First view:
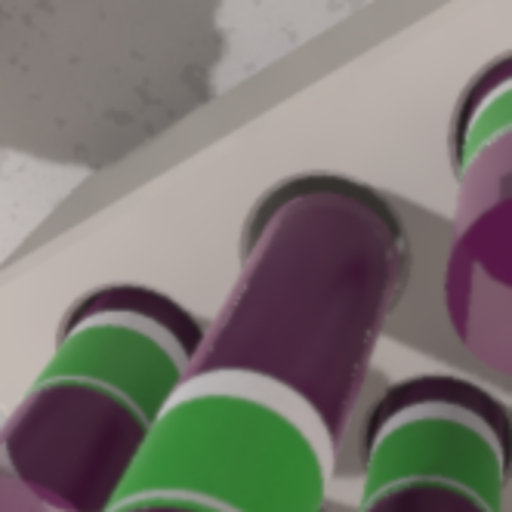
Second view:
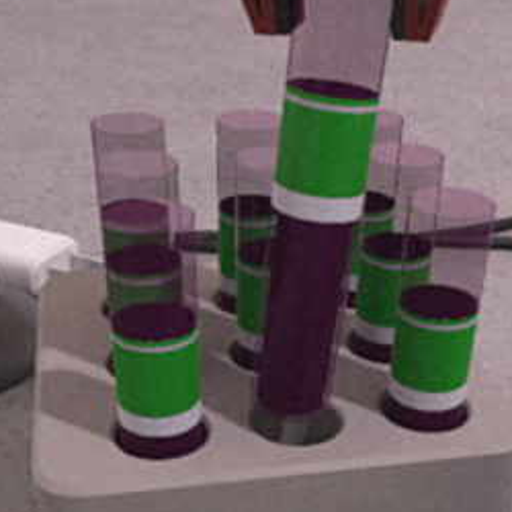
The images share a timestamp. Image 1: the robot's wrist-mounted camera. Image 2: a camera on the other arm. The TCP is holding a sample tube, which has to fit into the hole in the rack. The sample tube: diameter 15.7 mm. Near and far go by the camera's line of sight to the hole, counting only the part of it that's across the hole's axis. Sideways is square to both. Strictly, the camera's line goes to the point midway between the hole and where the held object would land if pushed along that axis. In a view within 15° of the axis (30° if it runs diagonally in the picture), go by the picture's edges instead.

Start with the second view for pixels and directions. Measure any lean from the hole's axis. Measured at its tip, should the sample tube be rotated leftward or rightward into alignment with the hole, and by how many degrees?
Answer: Rightward, 5°
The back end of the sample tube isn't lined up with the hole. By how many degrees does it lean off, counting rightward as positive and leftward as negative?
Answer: +5°
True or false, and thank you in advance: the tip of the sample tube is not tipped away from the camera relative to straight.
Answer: True
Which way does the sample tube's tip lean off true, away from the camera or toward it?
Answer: Toward
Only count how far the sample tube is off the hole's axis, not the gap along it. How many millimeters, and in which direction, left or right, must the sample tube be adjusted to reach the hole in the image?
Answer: 1.7 mm, right
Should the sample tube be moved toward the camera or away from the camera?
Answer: away from the camera
